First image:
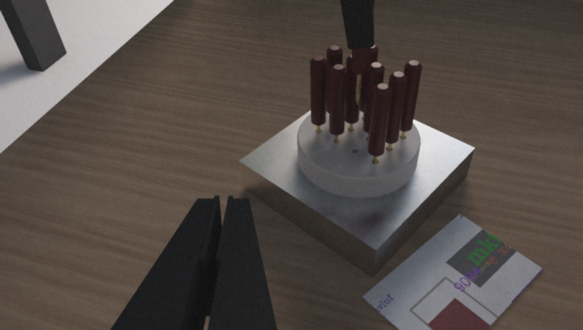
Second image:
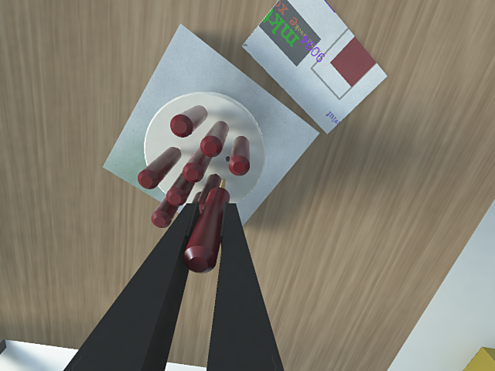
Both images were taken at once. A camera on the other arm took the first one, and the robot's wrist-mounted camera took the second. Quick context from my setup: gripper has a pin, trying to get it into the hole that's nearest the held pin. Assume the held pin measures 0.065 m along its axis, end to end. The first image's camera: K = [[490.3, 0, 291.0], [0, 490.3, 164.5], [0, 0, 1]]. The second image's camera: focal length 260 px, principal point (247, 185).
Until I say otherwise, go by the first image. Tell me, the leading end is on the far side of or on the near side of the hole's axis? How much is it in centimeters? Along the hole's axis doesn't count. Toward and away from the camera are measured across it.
0.06 cm to the near side
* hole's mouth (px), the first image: (355, 150)
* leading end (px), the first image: (357, 104)
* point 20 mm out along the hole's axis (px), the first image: (356, 123)
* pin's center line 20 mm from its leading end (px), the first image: (359, 72)
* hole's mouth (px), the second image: (228, 159)
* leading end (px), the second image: (224, 178)
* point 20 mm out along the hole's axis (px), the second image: (225, 169)
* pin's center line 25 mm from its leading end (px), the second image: (218, 200)
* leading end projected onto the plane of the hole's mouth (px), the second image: (229, 159)
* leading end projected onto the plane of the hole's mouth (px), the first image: (354, 151)
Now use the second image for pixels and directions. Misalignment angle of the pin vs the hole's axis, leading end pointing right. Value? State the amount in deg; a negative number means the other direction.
2
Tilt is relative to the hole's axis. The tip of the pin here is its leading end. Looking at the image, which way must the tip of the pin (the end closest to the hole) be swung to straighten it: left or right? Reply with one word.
left
